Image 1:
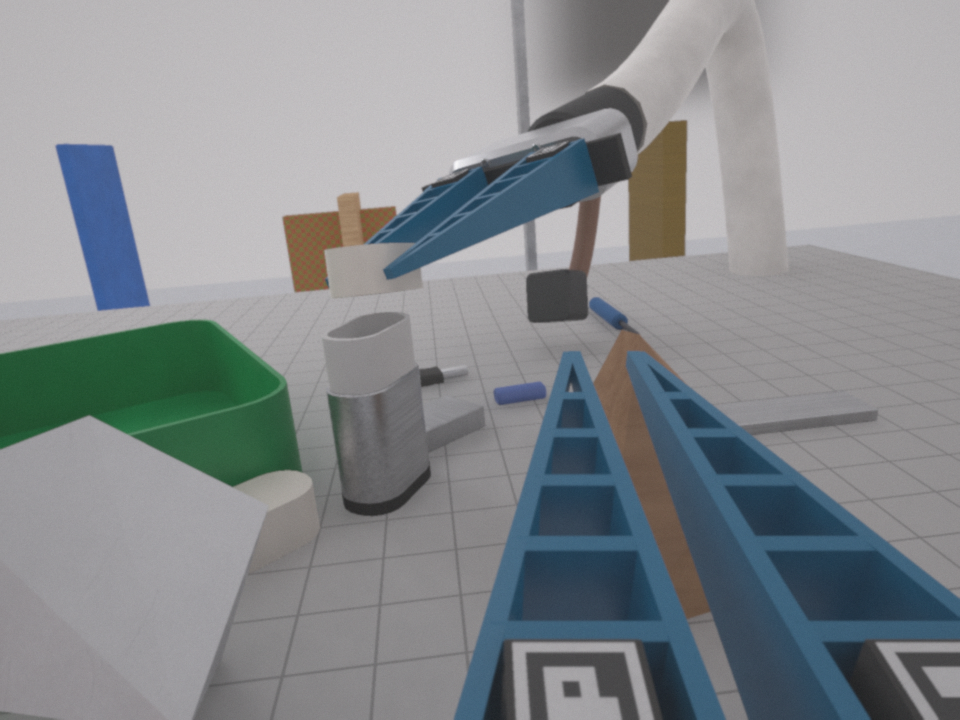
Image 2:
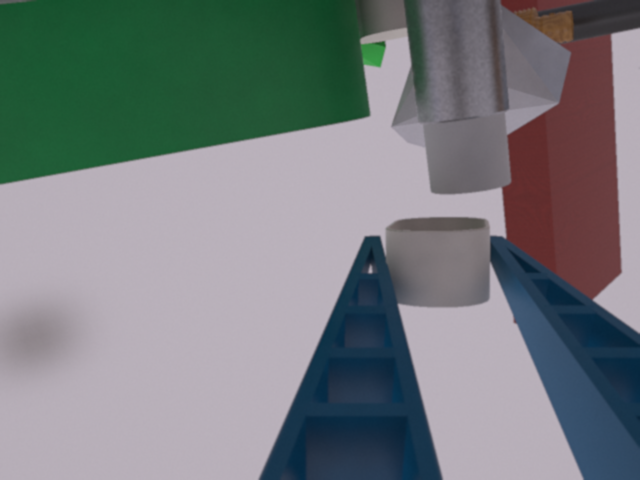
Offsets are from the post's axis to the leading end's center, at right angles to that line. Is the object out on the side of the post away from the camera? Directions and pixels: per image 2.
No
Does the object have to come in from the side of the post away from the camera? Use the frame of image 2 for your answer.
No
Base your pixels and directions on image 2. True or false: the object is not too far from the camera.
True
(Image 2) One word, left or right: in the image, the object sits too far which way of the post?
left
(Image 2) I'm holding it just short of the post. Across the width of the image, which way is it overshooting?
To the left.
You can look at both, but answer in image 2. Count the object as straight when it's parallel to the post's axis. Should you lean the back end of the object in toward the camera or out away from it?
away
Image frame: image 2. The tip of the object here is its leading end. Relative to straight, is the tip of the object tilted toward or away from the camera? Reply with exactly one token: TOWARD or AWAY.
AWAY
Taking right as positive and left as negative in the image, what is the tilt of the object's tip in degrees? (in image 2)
6°
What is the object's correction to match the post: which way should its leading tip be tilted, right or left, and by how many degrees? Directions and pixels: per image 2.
Left, 6 degrees
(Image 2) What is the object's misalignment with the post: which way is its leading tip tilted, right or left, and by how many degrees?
Right, 6 degrees
